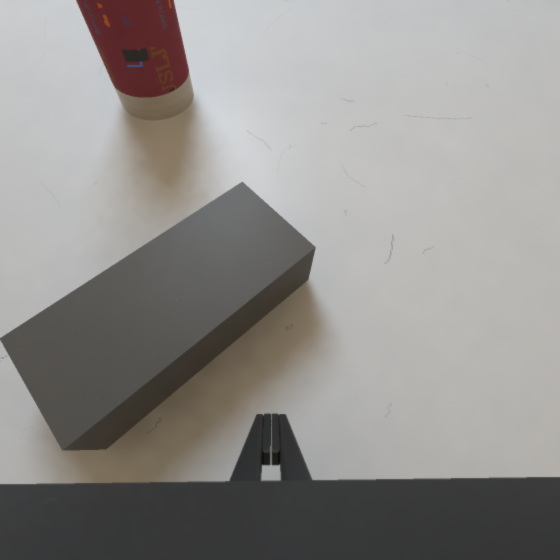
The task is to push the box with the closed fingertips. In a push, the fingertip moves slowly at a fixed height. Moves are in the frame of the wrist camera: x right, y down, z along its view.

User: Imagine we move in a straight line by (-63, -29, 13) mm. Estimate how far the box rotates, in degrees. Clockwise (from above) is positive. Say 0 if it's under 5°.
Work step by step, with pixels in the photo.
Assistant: The push goes from (271, 419) to (100, 325).
In the photo, it goes mostly left.
The center of mass is at (180, 304). Projected to the push's height, it's at (174, 295).
The push's line passes below the center of mass.
Pushing left, below the center of mass, turns it clockwise.
Answer: 32
